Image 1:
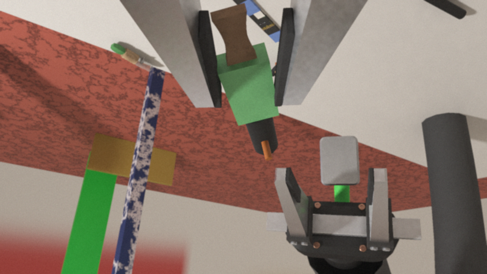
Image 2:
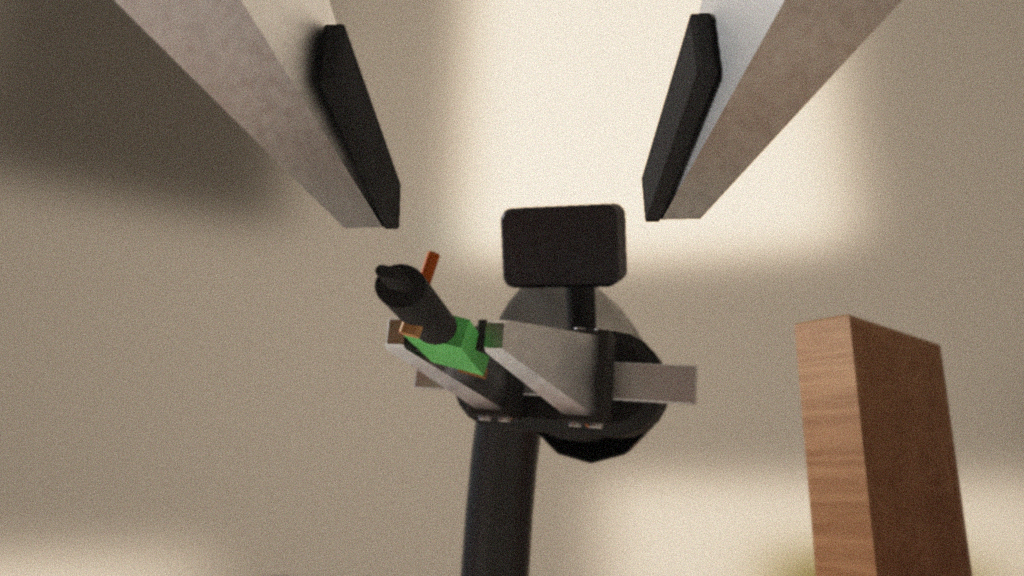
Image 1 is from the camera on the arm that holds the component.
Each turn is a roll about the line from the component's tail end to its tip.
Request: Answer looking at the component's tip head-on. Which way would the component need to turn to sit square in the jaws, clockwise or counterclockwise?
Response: counterclockwise

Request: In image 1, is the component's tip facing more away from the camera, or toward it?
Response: away

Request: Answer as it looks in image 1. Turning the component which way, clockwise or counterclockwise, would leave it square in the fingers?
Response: clockwise
